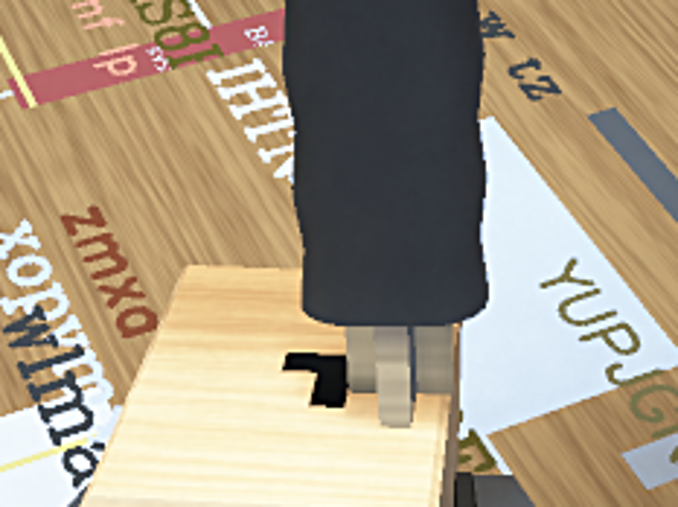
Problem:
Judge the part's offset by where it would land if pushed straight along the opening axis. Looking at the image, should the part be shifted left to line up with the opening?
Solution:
Yes
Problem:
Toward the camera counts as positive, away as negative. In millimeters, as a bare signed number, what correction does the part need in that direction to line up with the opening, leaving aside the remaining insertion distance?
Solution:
-3.2
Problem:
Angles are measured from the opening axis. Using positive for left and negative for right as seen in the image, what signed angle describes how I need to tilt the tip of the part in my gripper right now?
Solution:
2.7°
